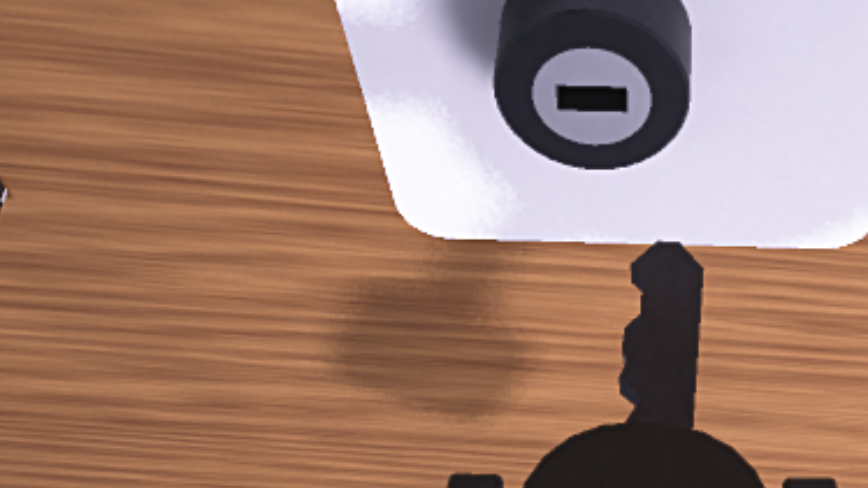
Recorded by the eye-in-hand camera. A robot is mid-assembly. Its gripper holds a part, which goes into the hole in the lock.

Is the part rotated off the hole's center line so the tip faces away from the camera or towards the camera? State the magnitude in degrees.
2.3 degrees towards

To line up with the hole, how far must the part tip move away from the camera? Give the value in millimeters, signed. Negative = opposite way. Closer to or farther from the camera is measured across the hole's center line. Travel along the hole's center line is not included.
4.1

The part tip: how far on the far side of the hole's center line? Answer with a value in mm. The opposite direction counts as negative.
-4.1

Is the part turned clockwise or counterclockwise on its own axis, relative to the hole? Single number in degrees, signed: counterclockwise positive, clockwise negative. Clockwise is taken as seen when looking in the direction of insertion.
-0.6

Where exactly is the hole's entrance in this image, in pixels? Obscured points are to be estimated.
(591, 98)

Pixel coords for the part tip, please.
(668, 250)

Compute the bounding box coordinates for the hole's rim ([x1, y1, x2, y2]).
[555, 84, 627, 111]

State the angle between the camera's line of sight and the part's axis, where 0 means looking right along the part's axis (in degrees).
51.0

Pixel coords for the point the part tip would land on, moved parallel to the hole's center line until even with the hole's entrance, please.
(673, 73)

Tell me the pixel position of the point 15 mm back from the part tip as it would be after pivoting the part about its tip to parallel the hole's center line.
(664, 377)

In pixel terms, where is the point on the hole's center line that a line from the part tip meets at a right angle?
(578, 272)

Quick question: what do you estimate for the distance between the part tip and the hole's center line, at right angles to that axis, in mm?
9.8
